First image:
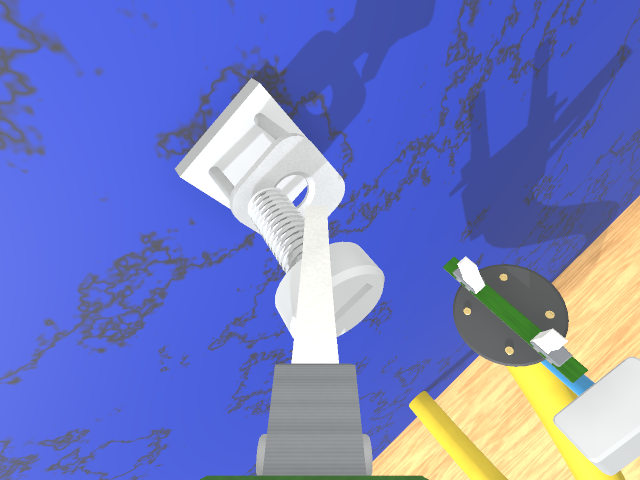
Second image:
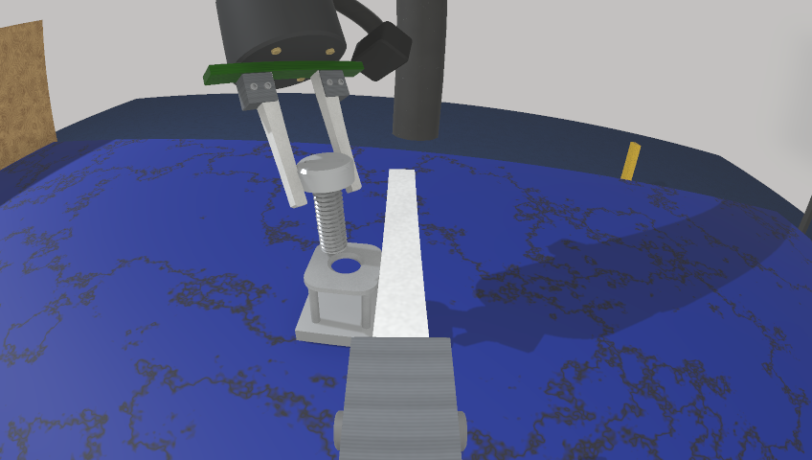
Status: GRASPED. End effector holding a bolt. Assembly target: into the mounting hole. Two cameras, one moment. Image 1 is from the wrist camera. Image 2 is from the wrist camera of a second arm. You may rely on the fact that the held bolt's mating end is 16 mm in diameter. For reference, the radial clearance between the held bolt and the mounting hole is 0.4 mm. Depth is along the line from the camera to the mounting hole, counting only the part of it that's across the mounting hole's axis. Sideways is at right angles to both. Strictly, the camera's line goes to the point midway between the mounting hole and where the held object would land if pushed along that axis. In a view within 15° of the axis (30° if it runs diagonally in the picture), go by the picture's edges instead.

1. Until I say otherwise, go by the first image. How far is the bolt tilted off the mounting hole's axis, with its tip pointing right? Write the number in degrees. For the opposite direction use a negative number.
5

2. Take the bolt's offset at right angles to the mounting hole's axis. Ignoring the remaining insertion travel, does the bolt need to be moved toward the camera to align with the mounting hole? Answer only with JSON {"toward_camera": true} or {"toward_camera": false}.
{"toward_camera": false}

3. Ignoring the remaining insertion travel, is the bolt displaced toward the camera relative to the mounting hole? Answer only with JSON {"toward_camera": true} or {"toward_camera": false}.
{"toward_camera": true}
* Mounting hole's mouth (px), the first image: [293, 195]
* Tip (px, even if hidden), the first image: [266, 204]
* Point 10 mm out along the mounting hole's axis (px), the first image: [306, 208]
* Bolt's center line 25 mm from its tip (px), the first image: [297, 247]
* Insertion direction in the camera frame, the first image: [-0.54, -0.55, 0.63]
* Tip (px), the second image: [334, 247]
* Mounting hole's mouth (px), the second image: [345, 262]
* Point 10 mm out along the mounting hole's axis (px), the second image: [345, 247]
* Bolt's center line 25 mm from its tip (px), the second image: [329, 208]
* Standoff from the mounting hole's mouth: 3 mm
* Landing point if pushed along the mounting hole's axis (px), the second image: [334, 251]
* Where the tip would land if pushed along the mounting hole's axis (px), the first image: [263, 200]

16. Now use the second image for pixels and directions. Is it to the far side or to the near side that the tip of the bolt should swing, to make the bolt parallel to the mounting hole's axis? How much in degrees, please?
0°
